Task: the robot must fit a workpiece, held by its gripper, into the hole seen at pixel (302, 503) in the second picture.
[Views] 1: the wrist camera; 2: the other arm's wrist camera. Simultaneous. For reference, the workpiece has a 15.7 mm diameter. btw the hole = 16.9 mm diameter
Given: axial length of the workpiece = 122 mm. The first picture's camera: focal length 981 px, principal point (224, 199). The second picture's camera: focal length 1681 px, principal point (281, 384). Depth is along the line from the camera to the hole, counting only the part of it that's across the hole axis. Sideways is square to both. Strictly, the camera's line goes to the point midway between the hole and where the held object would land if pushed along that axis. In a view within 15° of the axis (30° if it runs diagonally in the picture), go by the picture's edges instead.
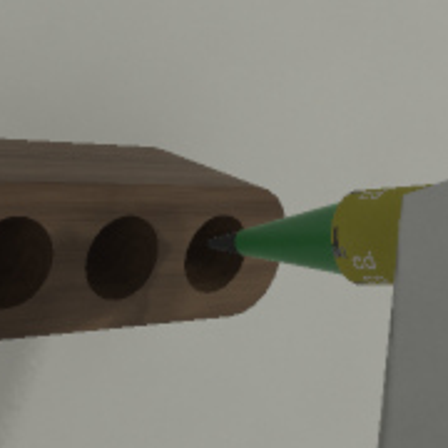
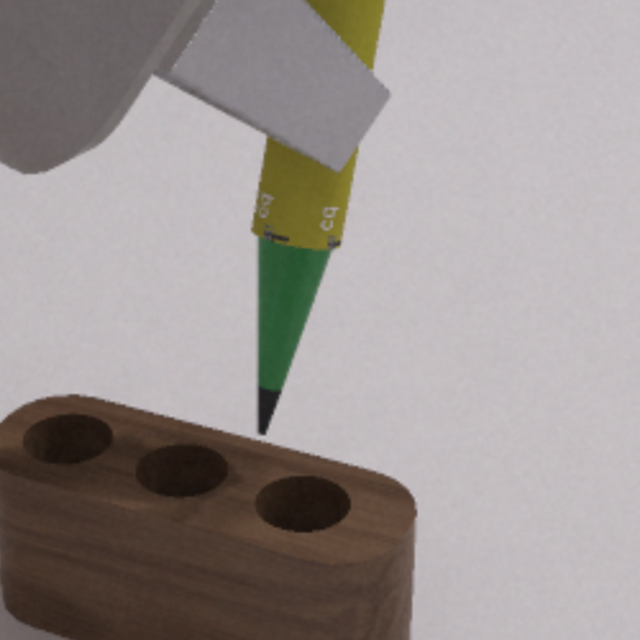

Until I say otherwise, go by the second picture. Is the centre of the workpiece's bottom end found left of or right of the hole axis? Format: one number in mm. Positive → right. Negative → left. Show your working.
Leading end at (261, 433), hole at (302, 503)
Gap along the axis ≈ 8.6 mm
Pushed straight in, it lands at (262, 473)
Its miss has a component of 40.7 px left
Scale that way ≈ 5.61 px/mm
Offset = 40.7 / 5.61 = 7.3 mm
=> -7.3

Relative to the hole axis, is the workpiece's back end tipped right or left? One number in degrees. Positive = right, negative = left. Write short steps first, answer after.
Leading end at (261, 433)
30 mm back along its center line: (290, 270)
If it were straight, that would be at (259, 285)
The difference has a component of 30.2 px right
At about 5.85 px/mm, that's 30.2 / 5.85 = 5.2 mm
Its back end leans asin(5.2 / 30) = 10° that way, so its leading end points left
=> 10

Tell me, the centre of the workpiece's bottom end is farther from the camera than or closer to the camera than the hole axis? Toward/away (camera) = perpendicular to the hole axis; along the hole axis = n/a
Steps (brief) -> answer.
The second picture: leading end at (261, 433), hole at (302, 503)
The first picture: leading end at (210, 243), hole at (216, 254)
Let g be the gap along the axis, d the offset away from the second picture's camera, and s the offset to the right in the second picture
s ≈ -7.2 mm
In the second picture it looks 12.3 mm out along the axis: 0.81 g + 0.59 d + 0.01 s = 12.3
In the first picture it looks -1.9 mm out along the axis: 0.72 g - 0.49 d + 0.49 s = -1.9
Solving: g = 8.5 mm, d = 9.2 mm
=> Farther

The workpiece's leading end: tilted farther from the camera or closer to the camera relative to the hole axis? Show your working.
If it were straight, the workpiece would be seen about 56° from end-on
It's seen about 73° from end-on
Its back end leans 73 - 56 = 17° farther from the camera, so its leading end points closer to the camera
=> Closer
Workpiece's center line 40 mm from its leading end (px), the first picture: (382, 236)
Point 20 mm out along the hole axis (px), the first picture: (284, 286)
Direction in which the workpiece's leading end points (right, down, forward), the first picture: [-0.71, 0.06, 0.70]
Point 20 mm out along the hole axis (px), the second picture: (303, 407)
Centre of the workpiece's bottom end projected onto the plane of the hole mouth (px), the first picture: (182, 230)
